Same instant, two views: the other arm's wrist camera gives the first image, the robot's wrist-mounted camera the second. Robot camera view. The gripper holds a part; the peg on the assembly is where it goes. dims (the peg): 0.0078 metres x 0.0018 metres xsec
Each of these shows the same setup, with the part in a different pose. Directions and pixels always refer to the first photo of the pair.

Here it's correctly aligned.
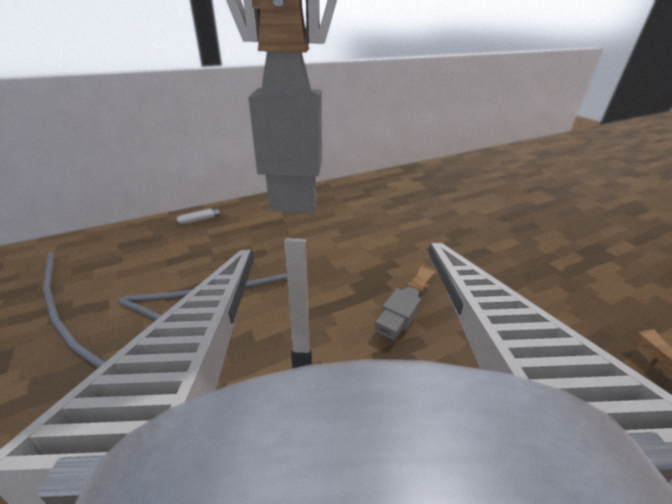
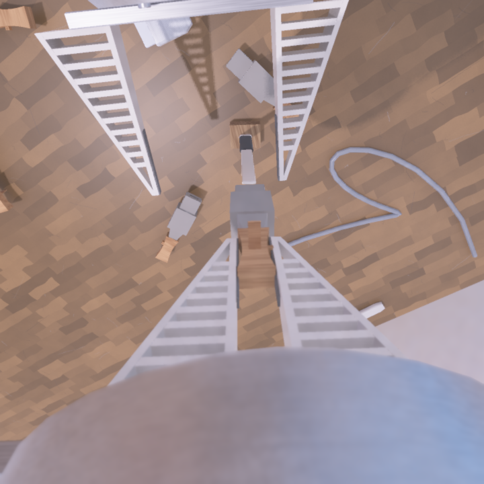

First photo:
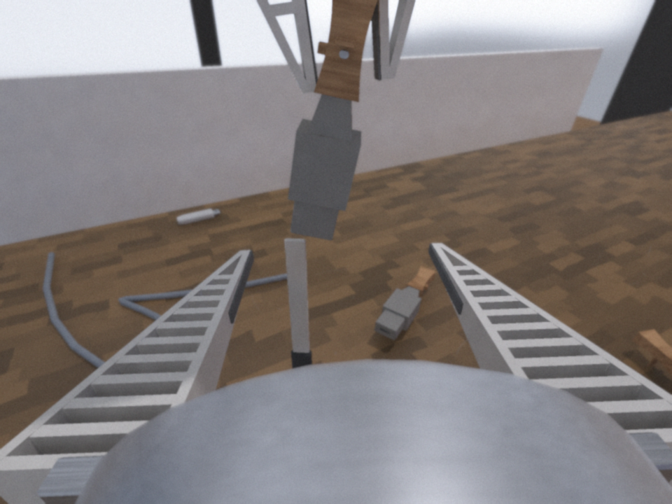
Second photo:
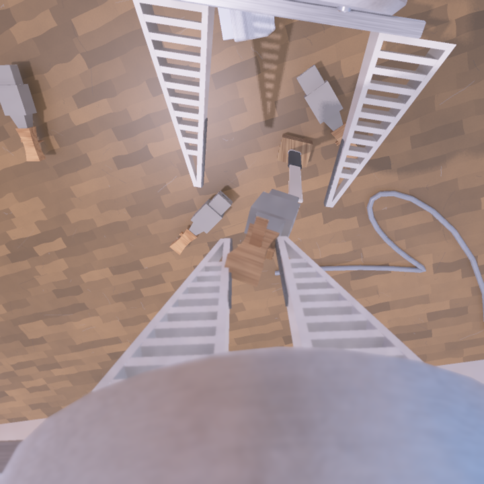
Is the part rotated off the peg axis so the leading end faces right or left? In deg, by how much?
left, 10°
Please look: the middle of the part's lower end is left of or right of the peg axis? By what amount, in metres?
right, 0.0065 m
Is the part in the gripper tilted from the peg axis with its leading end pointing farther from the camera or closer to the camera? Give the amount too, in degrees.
farther, 2°
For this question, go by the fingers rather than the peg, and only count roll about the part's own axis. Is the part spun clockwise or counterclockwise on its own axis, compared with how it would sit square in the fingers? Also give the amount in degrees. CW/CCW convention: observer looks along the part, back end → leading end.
clockwise, 15°
